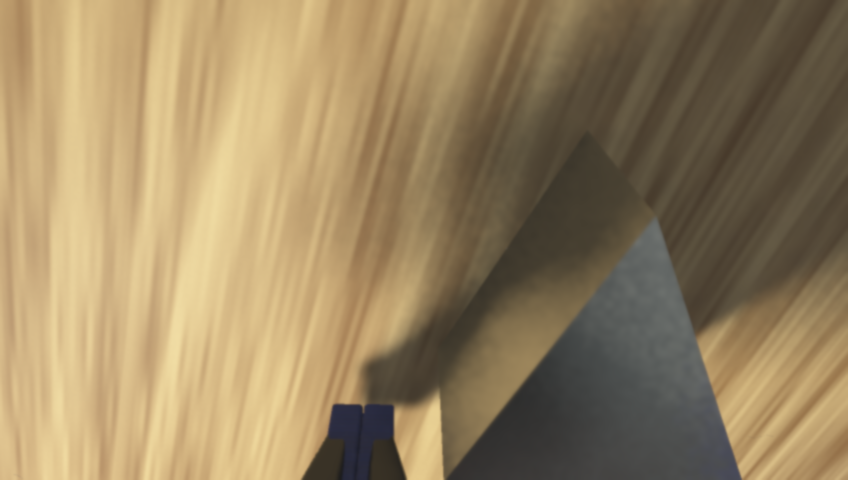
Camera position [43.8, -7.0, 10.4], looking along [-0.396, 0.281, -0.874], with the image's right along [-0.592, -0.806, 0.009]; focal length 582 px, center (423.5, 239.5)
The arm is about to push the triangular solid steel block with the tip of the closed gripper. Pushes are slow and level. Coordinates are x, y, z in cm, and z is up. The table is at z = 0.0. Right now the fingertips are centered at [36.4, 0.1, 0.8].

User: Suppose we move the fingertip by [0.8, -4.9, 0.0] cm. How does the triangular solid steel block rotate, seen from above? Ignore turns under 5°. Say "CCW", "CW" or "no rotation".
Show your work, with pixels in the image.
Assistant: The push goes from [364, 425] to [527, 297].
In the image, it goes mostly right.
The center of mass is at [583, 339]. Projected to the push's height, it's at [571, 308].
The push's line passes above the center of mass.
Pushing right, above the center of mass, turns it clockwise.
Answer: CW

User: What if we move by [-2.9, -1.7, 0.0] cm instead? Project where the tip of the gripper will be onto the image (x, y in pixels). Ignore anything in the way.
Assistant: [495, 465]

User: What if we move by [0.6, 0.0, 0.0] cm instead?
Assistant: [346, 409]
